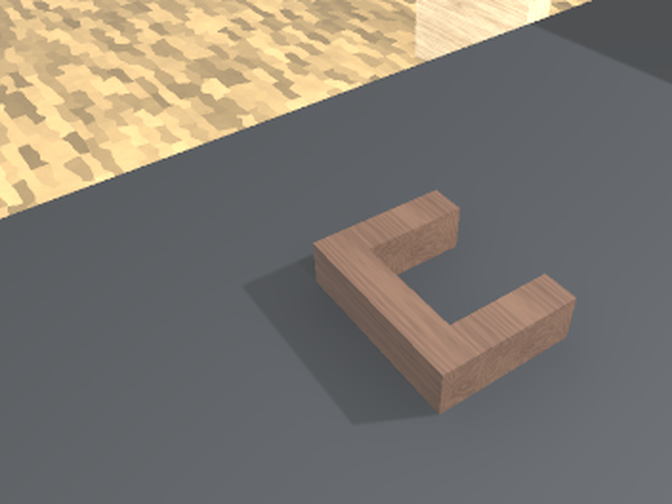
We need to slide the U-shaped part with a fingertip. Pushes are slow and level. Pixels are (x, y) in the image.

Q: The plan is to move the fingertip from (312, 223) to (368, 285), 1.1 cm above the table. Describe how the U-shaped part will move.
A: It slides, and turns counterclockwise by about 20° (seen from above).
